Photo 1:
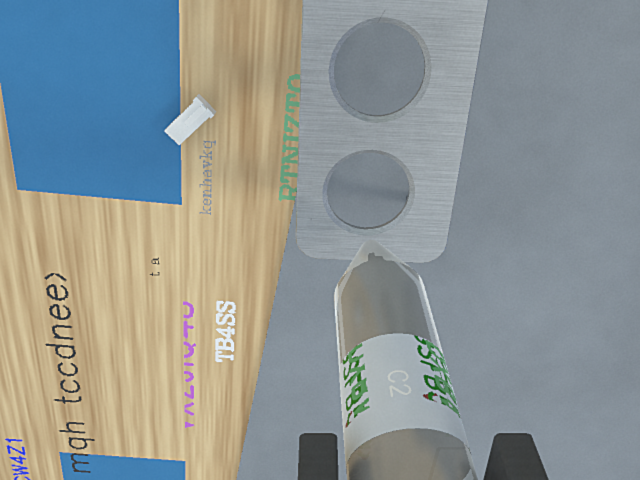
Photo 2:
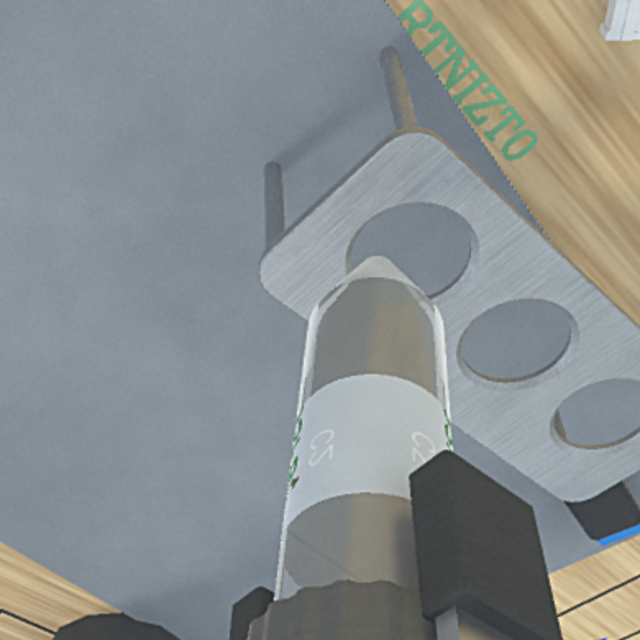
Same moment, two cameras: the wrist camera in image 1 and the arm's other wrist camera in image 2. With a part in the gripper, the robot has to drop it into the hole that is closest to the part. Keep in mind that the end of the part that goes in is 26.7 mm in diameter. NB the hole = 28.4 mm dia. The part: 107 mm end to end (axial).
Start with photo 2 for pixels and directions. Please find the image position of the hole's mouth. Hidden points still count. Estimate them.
(412, 260)
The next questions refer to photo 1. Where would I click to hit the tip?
(371, 248)
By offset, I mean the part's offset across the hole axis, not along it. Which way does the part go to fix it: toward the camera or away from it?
Toward the camera, 12.9 mm.
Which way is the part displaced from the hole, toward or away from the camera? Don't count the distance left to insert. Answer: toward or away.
away
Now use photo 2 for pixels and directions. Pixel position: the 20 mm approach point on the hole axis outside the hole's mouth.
(423, 314)
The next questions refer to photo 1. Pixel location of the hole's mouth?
(368, 194)
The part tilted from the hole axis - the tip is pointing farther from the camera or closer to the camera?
closer
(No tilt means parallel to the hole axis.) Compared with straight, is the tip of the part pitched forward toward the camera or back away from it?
The tip is pitched forward toward the camera.
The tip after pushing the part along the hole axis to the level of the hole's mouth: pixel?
(367, 228)
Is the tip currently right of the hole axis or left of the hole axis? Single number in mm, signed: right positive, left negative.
-2.4
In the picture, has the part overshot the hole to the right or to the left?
It has overshot to the left.
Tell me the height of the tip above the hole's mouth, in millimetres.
14.4 mm
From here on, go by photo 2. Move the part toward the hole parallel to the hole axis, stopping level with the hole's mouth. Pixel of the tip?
(370, 231)
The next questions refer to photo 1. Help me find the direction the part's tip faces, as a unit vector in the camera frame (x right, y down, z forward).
[-0.03, -0.58, 0.82]
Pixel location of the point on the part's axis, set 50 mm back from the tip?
(390, 363)
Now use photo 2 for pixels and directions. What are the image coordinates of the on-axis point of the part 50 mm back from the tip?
(373, 423)
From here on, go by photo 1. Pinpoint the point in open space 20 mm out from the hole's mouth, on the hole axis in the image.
(373, 219)
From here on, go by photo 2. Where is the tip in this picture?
(377, 268)
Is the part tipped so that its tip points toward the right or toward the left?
Its tip points toward the right.
